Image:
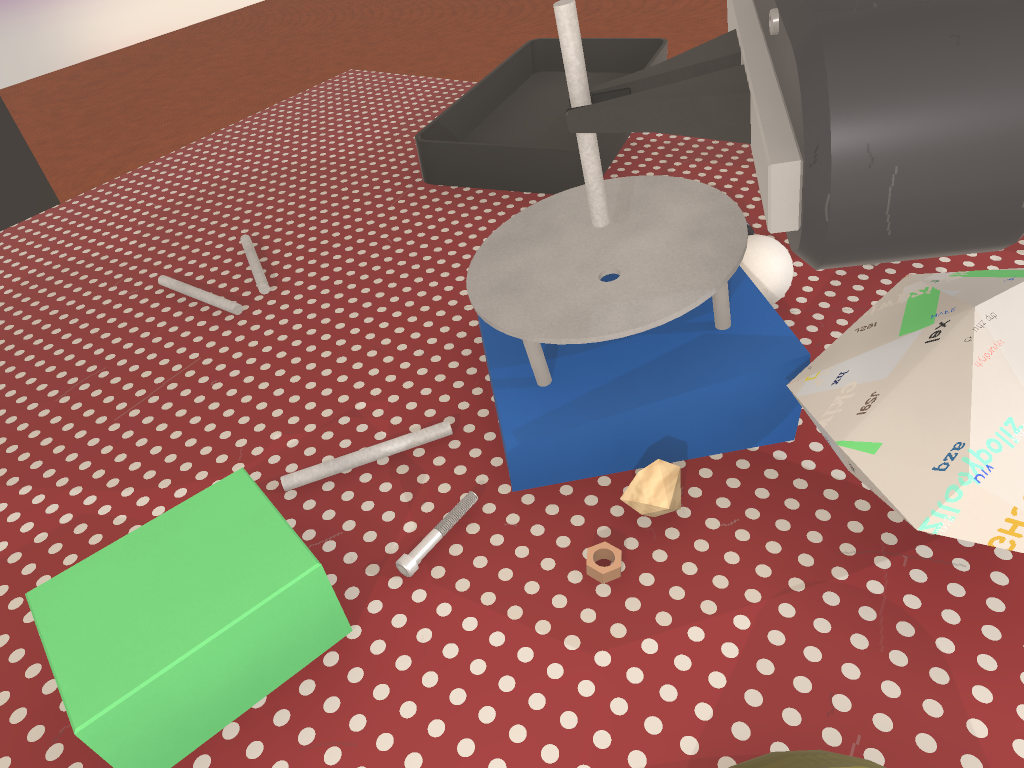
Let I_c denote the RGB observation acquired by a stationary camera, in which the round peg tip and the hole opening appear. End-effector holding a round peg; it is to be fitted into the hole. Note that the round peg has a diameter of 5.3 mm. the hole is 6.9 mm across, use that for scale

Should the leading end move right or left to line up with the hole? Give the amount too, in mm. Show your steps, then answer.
Leading end at (601, 222), hole at (609, 275)
Gap along the axis ≈ 17.7 mm
Pushed straight in, it lands at (611, 272)
Its miss has a component of 2.9 px right
Scale that way ≈ 3.27 px/mm
Offset = 2.9 / 3.27 = 0.9 mm
Answer: 0.9 mm left
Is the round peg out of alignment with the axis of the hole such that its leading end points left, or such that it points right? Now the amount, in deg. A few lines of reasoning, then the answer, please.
Leading end at (601, 222)
50 mm back along its center line: (571, 45)
If it were straight, that would be at (563, 47)
The difference has a component of 7.9 px right
At about 4.11 px/mm, that's 7.9 / 4.11 = 1.9 mm
Its back end leans asin(1.9 / 50) = 2° that way, so its leading end points left
Answer: 2° left
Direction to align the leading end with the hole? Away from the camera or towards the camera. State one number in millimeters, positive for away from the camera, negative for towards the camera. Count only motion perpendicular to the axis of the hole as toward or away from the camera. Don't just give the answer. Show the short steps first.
Leading end at (601, 222), hole at (609, 275)
Gap along the axis ≈ 17.7 mm
Pushed straight in, it lands at (611, 272)
Its miss has a component of 2.4 px away from the camera
Scale that way ≈ 1.81 px/mm
Offset = 2.4 / 1.81 = 1.3 mm
Answer: -1.3
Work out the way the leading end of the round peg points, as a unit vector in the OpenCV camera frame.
[0.23, 0.73, 0.64]
